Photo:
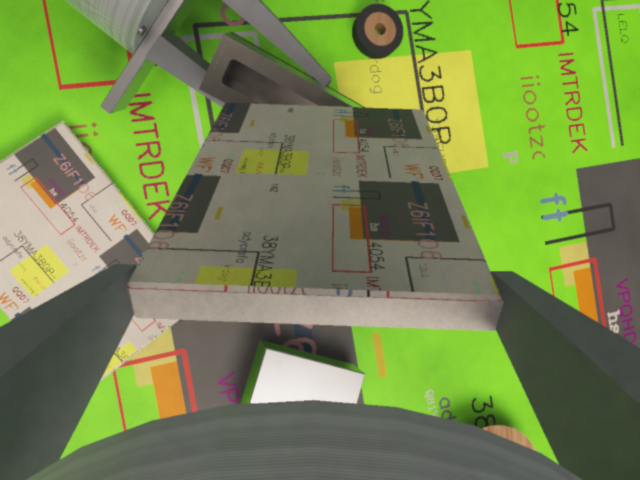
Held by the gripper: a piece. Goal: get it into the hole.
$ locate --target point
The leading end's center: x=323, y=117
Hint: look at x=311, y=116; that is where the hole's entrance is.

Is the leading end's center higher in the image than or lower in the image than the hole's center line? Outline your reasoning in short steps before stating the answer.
Leading end at x=323, y=117, hole at x=311, y=116
Gap along the axis ≈ 15.4 mm
Pushed straight in, it lands at x=321, y=111
Its miss has a component of 5.6 px up in the image
Scale that way ≈ 2.3 px/mm
Offset = 5.6 / 2.3 = 2.4 mm
So: higher

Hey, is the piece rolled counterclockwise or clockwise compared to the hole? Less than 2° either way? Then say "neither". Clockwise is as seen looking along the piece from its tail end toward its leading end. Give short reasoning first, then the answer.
Across its leading end, its midline runs from x=226, y=114 to x=420, y=120
Matched to the hole, that would run from x=234, y=68 to x=404, y=161
So it's rolled about 27° counterclockwise
So: counterclockwise

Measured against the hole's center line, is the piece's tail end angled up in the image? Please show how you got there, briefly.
Leading end at x=323, y=117
50 mm back along its center line: x=320, y=170
If it were straight, that would be at x=333, y=144
The difference has a component of 26.6 px down in the image
At about 2.99 px/mm, that's 26.6 / 2.99 = 8.9 mm
Its tail end leans asin(8.9 / 50) = 10° that way, so its leading end points up in the image
So: no

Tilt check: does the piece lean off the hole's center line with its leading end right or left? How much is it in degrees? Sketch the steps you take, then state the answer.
Leading end at x=323, y=117
50 mm back along its center line: x=320, y=170
If it were straight, that would be at x=333, y=144
The difference has a component of 12.9 px left
At about 3.04 px/mm, that's 12.9 / 3.04 = 4.2 mm
Its tail end leans asin(4.2 / 50) = 5° that way, so its leading end points right
So: 5° right

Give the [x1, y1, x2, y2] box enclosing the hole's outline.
[220, 57, 396, 170]

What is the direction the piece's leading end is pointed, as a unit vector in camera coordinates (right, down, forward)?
[0.02, -0.56, 0.83]

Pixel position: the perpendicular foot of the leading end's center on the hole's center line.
x=313, y=123
